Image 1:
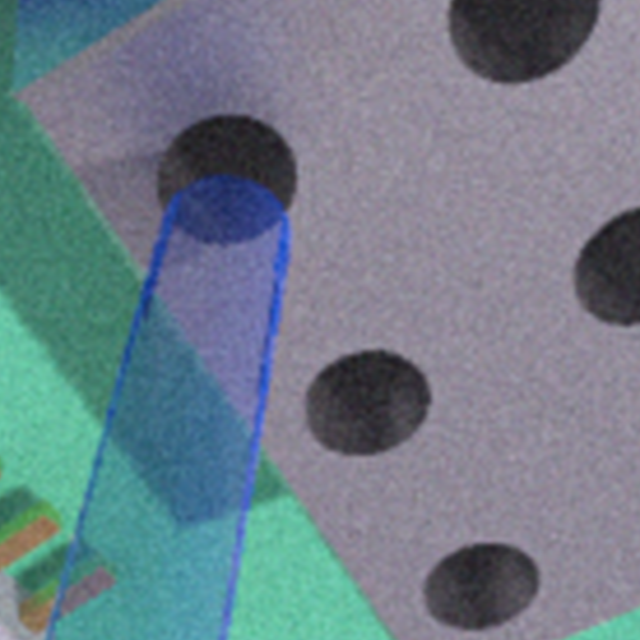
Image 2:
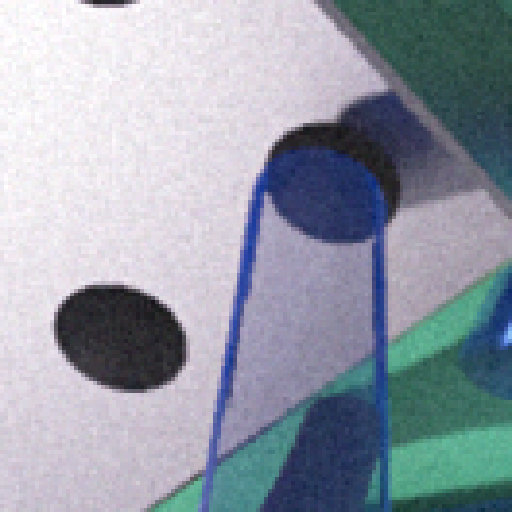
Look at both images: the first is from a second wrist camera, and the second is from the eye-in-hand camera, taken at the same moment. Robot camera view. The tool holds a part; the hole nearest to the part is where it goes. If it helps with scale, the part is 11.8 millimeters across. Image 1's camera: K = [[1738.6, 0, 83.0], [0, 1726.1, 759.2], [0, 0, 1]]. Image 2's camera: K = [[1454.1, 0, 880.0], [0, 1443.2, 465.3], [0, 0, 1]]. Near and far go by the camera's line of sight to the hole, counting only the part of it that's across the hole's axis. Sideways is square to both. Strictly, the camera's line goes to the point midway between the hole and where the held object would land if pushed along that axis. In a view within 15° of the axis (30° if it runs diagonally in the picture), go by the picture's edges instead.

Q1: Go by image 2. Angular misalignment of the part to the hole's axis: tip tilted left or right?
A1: Left
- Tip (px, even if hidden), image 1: (226, 233)
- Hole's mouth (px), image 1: (227, 181)
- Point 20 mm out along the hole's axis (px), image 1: (240, 297)
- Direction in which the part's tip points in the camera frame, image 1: [0.16, -0.69, 0.71]
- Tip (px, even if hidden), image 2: (319, 203)
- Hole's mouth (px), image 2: (332, 184)
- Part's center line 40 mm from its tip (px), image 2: (302, 433)
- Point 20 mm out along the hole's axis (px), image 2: (286, 273)
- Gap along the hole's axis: 7.4 mm
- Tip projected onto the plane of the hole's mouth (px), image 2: (334, 173)
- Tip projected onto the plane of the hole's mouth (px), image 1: (221, 193)
